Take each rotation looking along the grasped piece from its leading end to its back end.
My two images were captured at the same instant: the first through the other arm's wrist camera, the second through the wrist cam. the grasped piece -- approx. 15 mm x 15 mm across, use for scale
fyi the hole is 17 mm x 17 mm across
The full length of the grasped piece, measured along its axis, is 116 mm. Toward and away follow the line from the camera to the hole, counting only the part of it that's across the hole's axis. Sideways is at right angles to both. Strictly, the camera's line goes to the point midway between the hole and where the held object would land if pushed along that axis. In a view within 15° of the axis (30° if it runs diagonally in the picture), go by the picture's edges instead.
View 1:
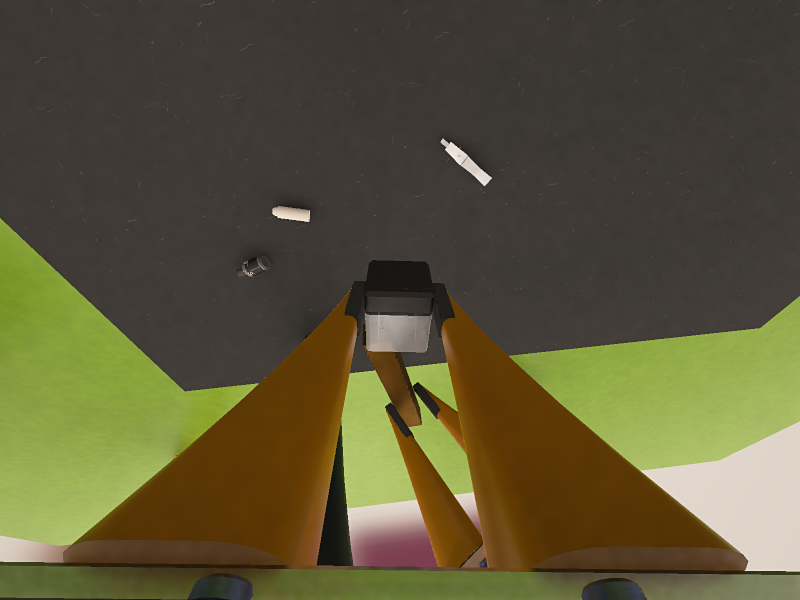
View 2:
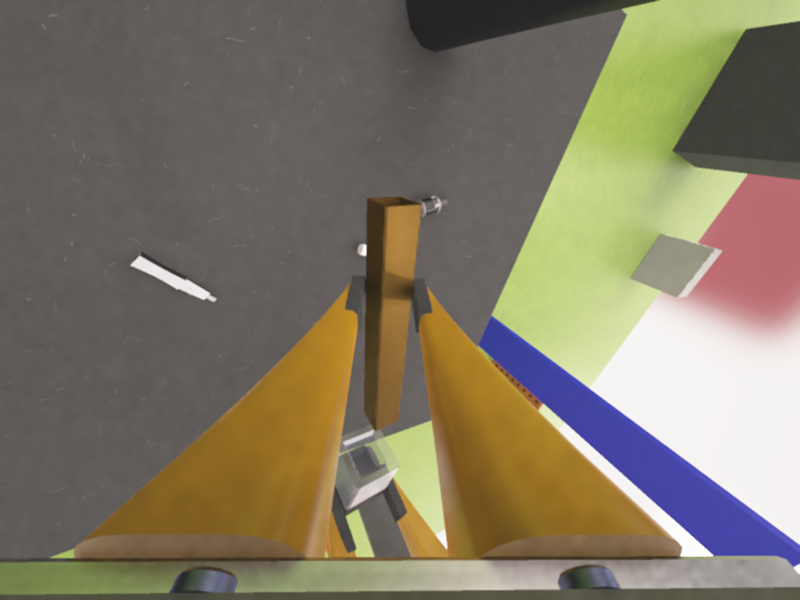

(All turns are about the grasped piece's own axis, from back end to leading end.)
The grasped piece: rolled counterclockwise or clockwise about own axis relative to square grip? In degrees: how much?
Clockwise, 29.6°
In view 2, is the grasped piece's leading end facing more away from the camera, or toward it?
Away
